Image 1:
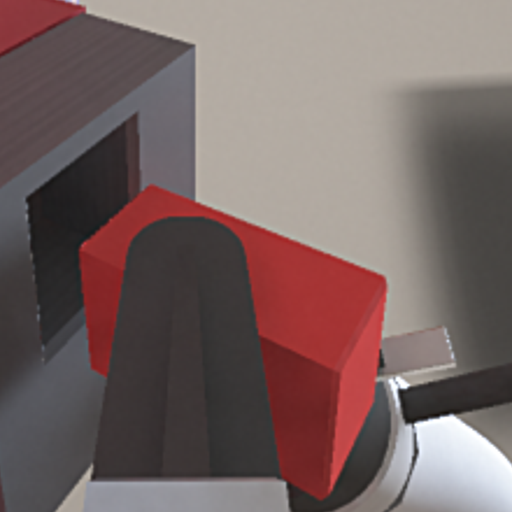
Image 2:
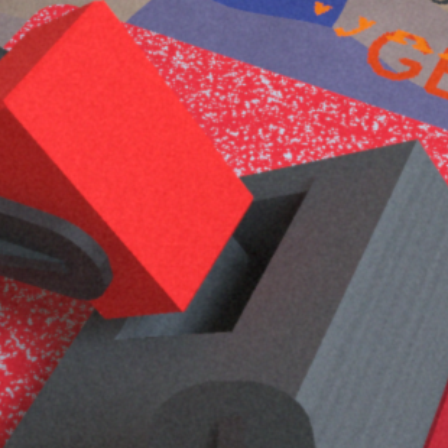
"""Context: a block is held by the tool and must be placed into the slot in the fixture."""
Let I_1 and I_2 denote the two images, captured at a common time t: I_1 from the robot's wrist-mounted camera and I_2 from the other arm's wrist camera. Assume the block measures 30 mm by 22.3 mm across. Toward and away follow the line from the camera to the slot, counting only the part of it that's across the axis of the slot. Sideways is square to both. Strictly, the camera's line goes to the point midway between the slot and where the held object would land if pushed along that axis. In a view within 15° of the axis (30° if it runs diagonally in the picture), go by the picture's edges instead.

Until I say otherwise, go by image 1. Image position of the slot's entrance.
(92, 235)

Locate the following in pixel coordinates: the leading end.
(117, 273)

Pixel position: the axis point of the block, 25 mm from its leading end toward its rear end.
(226, 325)

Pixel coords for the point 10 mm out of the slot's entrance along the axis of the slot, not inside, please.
(132, 254)

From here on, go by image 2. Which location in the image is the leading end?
(182, 260)

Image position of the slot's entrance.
(215, 257)

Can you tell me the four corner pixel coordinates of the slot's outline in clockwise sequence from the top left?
(205, 203), (305, 183), (228, 324), (125, 331)

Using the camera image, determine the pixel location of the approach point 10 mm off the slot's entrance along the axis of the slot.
(187, 223)

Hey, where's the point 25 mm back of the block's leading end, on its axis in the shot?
(105, 168)

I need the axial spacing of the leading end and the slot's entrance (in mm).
6

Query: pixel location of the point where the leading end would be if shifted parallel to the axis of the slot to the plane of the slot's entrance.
(200, 281)

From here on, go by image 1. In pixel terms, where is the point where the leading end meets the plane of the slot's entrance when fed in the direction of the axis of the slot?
(93, 261)

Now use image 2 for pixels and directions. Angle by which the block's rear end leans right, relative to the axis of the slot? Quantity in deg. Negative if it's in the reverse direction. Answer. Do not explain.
1

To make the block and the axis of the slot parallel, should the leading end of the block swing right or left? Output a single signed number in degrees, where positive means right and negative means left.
1

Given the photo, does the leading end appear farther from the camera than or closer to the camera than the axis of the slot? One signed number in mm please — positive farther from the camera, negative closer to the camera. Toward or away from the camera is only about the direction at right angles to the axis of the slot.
-4

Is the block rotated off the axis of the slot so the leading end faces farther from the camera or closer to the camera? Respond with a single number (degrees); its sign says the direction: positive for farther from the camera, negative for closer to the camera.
-1

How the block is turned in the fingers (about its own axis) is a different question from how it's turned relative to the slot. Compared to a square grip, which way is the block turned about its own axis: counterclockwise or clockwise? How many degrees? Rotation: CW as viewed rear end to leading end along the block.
0 deg

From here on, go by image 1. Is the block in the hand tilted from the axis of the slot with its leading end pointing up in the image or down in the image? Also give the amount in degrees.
1 deg down

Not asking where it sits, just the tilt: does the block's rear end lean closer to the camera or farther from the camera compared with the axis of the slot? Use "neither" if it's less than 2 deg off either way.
neither
